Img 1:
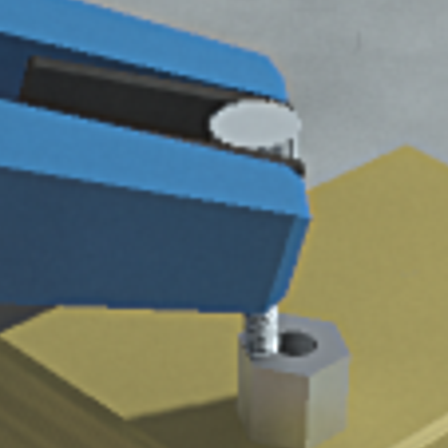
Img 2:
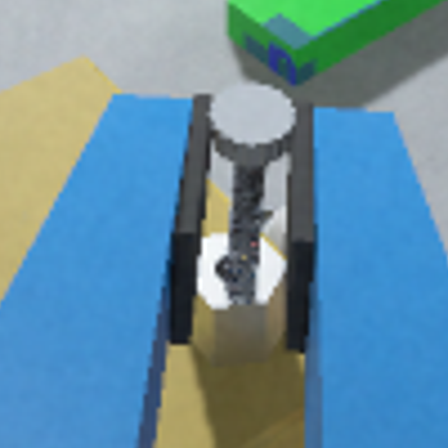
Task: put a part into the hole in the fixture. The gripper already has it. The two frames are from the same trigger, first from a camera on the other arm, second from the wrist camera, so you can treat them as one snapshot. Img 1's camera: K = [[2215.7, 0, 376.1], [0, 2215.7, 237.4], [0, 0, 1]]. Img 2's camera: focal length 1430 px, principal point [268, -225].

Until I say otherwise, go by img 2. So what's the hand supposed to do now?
Tilt the part's back end 3.3 deg left and 3.3 deg away from the camera, pivoting on its lower end. Move the part 3 mm away from the camera. Then push it straight in.
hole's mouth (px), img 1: [294, 343]
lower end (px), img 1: [261, 347]
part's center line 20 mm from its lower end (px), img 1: [256, 146]
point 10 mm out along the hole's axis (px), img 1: [298, 243]
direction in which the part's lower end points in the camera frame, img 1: [-0.01, 0.82, 0.57]
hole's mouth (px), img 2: [235, 268]
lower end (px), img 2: [240, 291]
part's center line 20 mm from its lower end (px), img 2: [251, 131]
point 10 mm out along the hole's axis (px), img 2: [233, 187]
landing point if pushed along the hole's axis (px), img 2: [240, 293]
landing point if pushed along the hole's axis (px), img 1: [260, 349]
